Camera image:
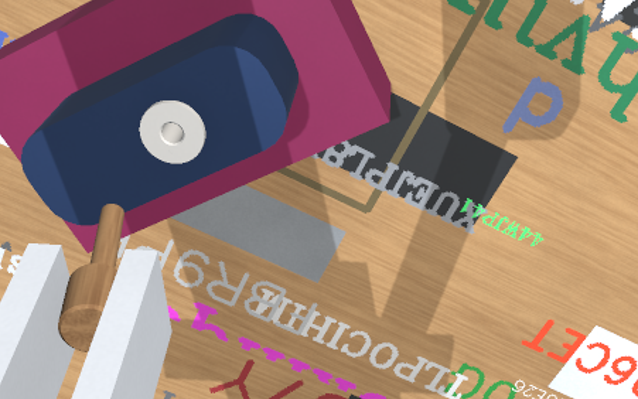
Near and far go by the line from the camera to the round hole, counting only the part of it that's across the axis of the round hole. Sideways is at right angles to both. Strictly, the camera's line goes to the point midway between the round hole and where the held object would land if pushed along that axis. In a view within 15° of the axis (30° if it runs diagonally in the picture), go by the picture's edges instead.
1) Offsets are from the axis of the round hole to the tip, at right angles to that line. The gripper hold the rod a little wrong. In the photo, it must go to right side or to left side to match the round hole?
Right side

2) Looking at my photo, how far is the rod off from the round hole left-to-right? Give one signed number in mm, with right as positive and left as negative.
-2.1 mm

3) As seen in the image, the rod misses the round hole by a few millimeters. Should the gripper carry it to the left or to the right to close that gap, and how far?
To the right, 2.1 mm

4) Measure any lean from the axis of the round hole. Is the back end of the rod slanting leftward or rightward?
It slants rightward.

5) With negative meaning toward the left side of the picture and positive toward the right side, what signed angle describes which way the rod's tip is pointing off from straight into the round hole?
-10.2°

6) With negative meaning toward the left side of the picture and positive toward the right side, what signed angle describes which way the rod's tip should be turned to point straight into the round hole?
+10.2°
